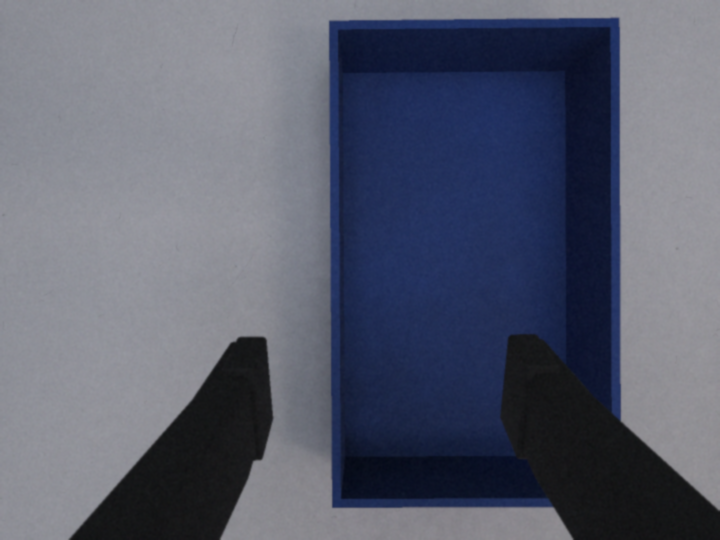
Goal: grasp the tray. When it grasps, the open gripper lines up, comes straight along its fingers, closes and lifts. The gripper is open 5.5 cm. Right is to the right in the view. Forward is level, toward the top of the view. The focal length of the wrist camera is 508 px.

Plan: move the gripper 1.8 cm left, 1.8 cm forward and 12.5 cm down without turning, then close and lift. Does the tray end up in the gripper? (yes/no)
yes

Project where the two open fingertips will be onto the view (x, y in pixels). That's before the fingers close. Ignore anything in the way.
(280, 285) and (394, 284)

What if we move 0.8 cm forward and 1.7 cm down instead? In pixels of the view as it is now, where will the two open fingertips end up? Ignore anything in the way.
(281, 335) and (486, 334)
